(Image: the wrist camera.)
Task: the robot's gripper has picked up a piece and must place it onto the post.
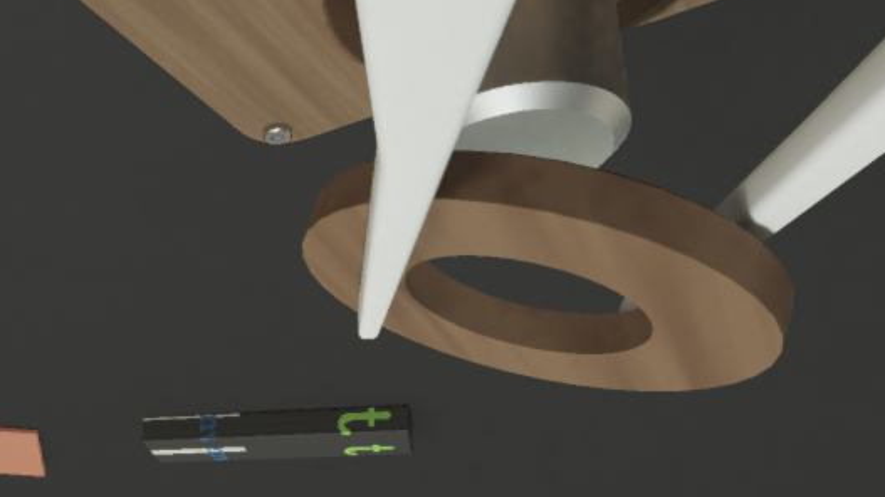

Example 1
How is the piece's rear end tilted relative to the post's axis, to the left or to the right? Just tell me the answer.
left
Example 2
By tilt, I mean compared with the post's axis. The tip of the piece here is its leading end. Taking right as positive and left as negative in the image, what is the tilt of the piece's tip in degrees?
20°
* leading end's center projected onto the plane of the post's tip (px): [523, 143]
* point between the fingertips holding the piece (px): [497, 321]
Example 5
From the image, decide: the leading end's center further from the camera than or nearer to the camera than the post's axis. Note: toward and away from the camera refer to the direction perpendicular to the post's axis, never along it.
nearer
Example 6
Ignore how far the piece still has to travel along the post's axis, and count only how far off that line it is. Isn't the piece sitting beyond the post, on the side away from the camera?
No
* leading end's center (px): [535, 265]
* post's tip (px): [516, 158]
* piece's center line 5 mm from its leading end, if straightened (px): [540, 308]
